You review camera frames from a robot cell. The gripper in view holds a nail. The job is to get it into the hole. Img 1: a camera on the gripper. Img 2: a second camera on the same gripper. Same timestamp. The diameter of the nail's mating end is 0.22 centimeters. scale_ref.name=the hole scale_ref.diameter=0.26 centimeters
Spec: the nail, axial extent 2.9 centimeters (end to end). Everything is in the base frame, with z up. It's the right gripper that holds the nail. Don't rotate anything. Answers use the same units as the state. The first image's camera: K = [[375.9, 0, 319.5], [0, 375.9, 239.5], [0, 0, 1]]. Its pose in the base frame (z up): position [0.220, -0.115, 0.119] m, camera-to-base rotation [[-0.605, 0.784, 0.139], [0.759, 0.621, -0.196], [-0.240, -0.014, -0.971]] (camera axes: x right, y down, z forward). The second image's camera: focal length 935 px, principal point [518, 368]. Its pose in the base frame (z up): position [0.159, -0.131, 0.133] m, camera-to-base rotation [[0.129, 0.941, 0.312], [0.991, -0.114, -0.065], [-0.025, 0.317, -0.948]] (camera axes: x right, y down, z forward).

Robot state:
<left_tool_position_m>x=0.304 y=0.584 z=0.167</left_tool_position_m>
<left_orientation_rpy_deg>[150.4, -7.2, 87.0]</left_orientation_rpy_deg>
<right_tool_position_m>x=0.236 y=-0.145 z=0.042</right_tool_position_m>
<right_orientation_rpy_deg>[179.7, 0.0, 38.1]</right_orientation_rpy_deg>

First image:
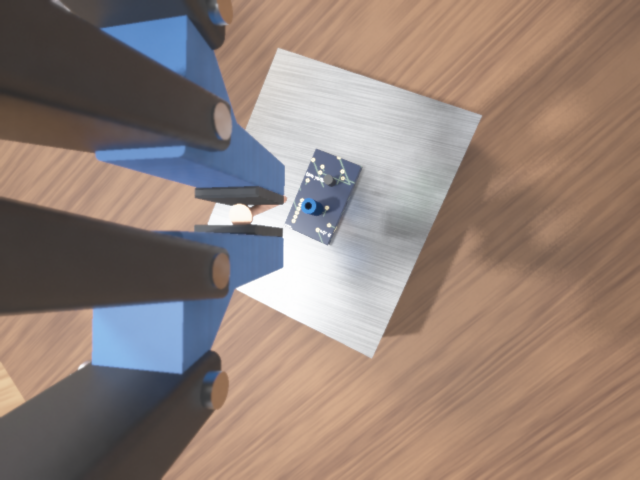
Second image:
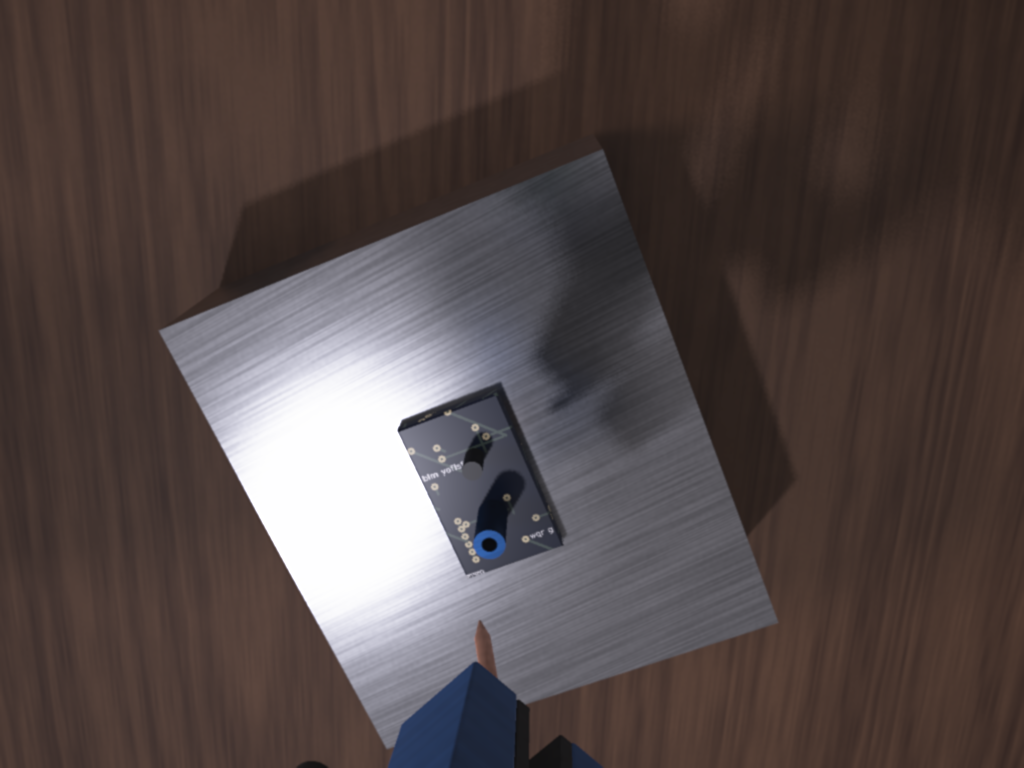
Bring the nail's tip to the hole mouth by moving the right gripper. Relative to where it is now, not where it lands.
x=0.000 y=0.000 z=-0.021
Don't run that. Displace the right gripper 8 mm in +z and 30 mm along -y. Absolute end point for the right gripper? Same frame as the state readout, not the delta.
x=0.236 y=-0.175 z=0.050
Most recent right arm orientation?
[179.7, 0.0, 38.1]
